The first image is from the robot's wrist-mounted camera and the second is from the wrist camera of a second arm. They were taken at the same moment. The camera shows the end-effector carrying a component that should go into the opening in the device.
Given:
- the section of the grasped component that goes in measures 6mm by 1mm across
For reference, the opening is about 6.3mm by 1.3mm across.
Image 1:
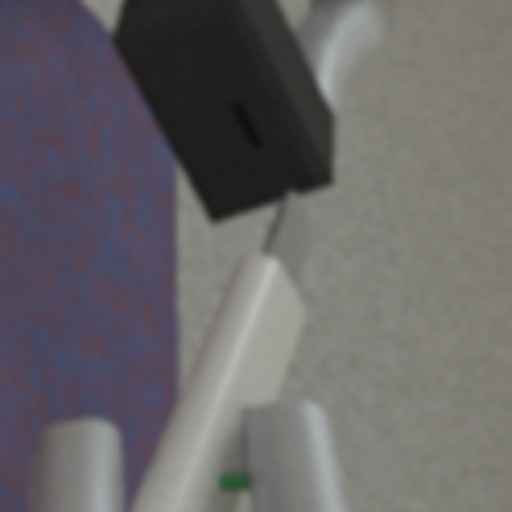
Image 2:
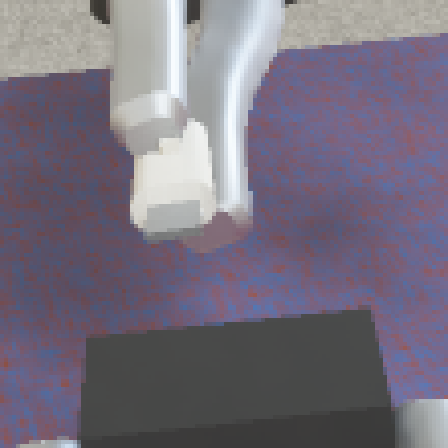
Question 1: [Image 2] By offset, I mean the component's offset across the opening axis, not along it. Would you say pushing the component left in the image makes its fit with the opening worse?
Yes
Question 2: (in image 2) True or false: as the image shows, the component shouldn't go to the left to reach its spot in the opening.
True
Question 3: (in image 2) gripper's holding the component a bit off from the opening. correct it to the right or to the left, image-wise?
to the right
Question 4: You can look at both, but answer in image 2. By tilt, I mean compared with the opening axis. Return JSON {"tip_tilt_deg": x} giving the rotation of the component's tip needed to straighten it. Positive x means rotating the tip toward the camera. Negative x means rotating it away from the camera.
{"tip_tilt_deg": -15}
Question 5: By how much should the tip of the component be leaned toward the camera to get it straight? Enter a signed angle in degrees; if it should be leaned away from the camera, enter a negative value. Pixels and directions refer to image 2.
-15°
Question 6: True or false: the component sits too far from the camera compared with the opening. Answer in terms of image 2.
False
